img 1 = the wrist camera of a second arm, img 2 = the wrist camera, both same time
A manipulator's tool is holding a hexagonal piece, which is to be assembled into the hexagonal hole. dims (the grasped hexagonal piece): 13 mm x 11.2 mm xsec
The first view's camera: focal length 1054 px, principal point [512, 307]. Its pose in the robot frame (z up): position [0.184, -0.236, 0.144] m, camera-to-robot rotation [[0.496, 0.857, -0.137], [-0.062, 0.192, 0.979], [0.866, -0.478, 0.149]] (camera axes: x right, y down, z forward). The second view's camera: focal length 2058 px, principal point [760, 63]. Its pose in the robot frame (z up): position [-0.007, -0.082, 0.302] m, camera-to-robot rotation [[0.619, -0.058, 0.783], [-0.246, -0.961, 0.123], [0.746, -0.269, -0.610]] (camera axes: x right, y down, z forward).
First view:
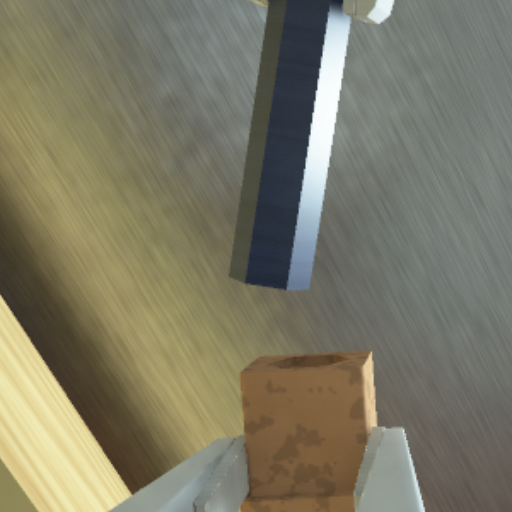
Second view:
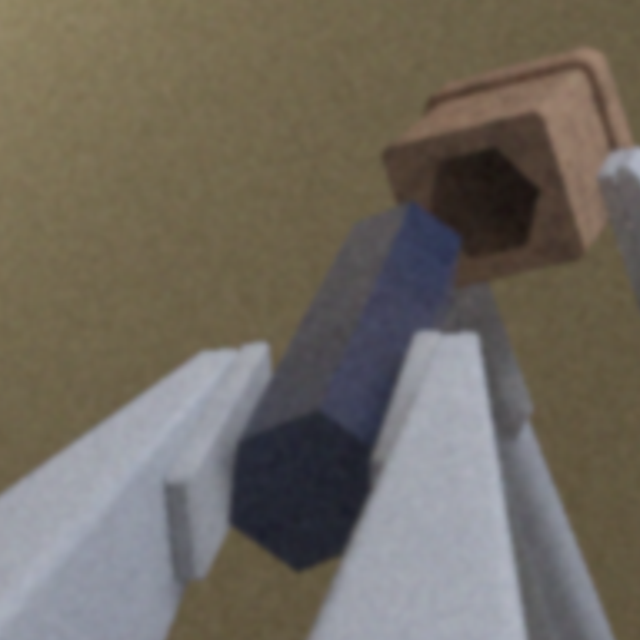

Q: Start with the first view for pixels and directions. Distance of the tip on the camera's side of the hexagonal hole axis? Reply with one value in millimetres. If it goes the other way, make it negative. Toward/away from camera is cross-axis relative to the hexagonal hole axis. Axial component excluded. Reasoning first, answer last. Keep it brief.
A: The first view: tip at [269, 283], hexagonal hole at [308, 361]
The second view: tip at [403, 259], hexagonal hole at [483, 203]
Let g be the gap along the axis, d the offset away from the first view's camera, and s the offset to the right in the first view
s ≈ -5.4 mm
In the first view it looks 13.2 mm out along the axis: 0.99 g + 0.15 d = 13.2
In the second view it looks -1.9 mm across the axis (right is positive): -0.93 d + 0.36 s = -1.9
Solving: g = 13.3 mm, d = 0.0 mm
Answer: 0.0
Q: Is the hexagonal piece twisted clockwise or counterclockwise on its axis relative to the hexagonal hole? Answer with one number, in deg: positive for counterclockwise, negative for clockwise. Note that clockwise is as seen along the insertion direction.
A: 5
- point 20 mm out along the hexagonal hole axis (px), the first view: [299, 240]
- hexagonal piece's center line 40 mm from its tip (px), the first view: [306, 35]
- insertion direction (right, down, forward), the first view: [0.05, 0.99, 0.11]
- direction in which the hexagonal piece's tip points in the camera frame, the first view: [-0.17, 0.98, 0.10]
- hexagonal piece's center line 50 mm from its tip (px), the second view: [337, 420]
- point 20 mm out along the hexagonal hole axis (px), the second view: [427, 260]
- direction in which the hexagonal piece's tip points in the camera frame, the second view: [-0.06, -0.17, 0.98]
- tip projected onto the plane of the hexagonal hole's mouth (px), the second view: [441, 221]
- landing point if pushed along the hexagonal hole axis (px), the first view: [275, 364]
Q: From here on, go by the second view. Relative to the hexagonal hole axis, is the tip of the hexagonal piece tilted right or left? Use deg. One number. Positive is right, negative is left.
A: -12
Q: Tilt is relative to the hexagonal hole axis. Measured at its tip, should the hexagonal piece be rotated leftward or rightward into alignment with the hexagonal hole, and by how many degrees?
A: Rightward, 12°
